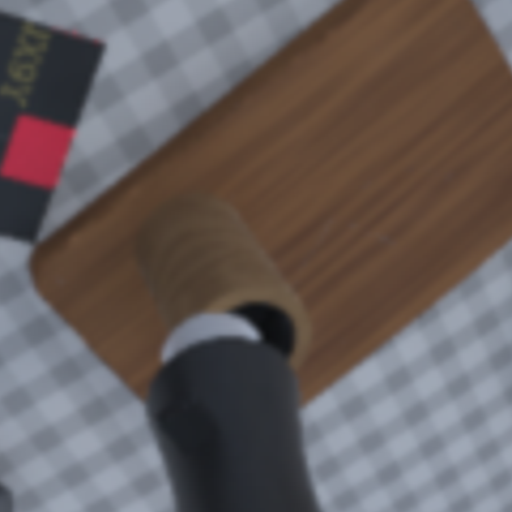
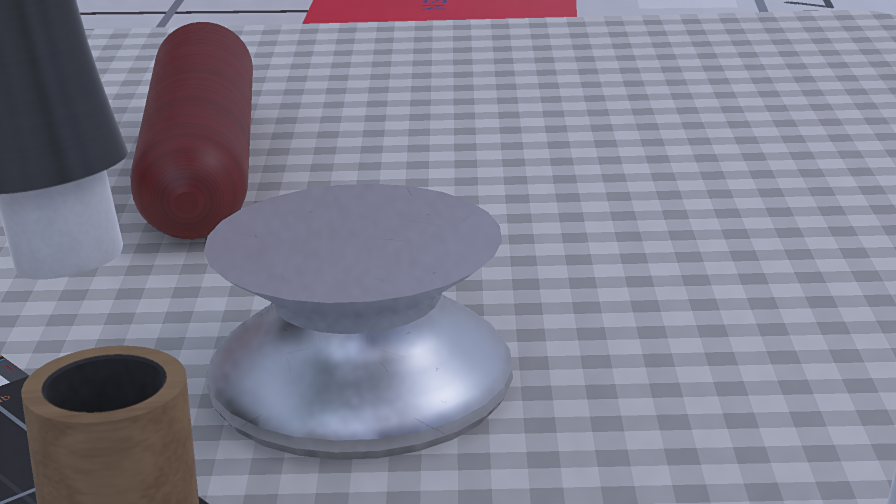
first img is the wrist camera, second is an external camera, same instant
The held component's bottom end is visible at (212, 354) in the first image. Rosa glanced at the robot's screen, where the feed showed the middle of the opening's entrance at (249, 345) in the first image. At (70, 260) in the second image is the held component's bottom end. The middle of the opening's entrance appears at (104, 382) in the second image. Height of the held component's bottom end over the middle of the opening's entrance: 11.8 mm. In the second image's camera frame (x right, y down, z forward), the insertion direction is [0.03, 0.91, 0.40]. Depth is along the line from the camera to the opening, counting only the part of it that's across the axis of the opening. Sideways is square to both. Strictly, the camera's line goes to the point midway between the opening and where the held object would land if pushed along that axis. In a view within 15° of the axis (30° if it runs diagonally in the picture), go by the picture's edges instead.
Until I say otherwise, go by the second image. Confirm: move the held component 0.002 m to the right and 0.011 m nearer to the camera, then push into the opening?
No. Tilt the held component's rear end 6.1 deg to the right and 6.8 deg nearer to the camera, pivoting on its leading end. Then make that move, and push it straight in.
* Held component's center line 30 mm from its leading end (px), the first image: (241, 487)
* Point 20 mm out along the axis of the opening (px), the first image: (292, 419)
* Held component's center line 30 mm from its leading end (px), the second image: (13, 27)
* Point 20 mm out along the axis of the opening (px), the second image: (86, 232)
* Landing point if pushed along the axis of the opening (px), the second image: (80, 344)
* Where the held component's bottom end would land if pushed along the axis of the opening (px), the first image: (190, 313)
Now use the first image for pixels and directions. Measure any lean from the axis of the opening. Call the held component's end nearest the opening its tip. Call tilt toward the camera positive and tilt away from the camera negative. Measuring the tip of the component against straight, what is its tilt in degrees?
-5.0°
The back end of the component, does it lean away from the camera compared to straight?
No
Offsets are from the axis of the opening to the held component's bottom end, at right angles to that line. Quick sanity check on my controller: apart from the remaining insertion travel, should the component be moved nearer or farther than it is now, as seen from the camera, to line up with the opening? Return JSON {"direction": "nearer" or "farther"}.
{"direction": "farther"}
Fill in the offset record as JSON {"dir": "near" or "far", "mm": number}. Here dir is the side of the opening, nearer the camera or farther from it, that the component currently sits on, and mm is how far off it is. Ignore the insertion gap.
{"dir": "near", "mm": 10}
